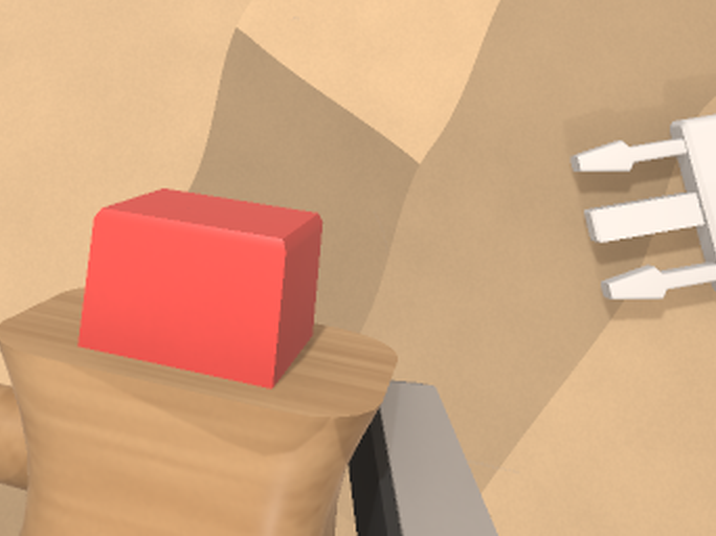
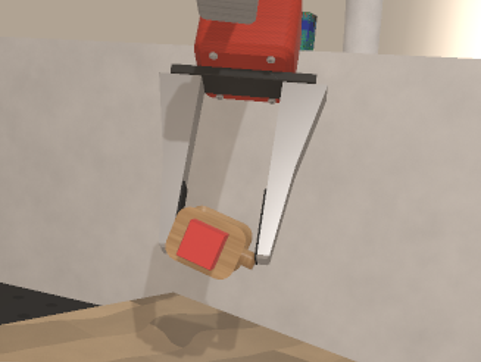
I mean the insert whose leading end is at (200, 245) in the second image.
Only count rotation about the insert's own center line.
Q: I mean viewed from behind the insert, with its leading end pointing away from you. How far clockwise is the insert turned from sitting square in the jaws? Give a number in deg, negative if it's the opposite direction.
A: -18.0
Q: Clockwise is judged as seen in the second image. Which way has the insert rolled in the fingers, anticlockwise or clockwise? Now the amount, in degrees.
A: Clockwise, 18.0 degrees
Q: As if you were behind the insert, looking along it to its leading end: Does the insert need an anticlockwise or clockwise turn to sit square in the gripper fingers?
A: Clockwise
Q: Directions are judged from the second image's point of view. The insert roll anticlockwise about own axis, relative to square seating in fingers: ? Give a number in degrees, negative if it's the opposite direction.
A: -18.0
